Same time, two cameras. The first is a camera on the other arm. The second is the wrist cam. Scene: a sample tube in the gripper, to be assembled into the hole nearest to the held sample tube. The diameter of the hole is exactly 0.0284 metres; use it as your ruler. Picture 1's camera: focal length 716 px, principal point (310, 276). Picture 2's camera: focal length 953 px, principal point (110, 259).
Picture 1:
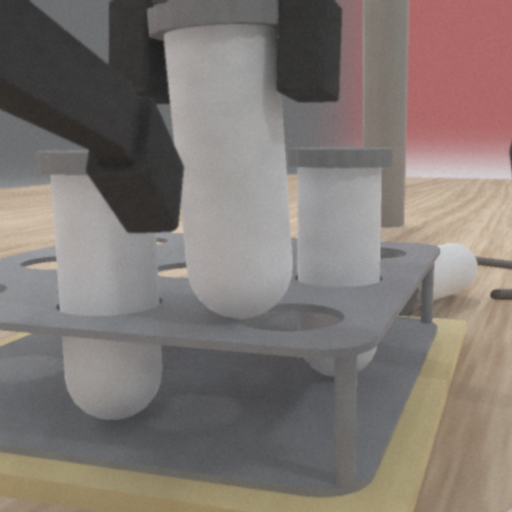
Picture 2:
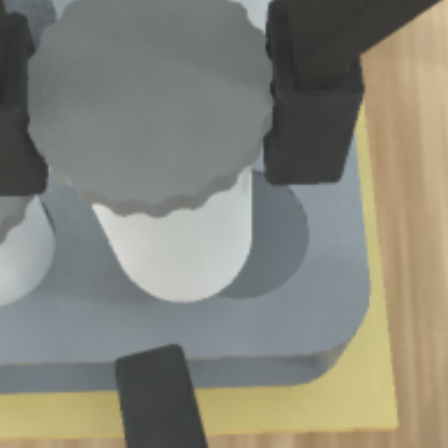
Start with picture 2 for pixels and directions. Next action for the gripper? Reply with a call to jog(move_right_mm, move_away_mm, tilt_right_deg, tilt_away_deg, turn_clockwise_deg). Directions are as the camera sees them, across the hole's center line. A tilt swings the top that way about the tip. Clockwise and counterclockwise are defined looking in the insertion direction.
jog(10.4, 5.0, 3, 1, 0)
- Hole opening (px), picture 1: (289, 316)
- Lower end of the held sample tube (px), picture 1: (244, 316)
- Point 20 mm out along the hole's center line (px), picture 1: (289, 239)
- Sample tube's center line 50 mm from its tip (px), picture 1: (227, 115)
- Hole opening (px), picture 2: (238, 232)
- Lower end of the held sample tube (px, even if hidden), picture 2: (186, 252)
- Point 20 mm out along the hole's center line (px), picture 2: (243, 195)
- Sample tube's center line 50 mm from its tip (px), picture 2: (164, 157)
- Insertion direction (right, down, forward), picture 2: [0.09, 0.31, 0.95]
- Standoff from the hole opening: 0 mm
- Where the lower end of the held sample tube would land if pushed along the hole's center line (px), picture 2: (186, 253)
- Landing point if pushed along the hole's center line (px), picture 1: (244, 317)
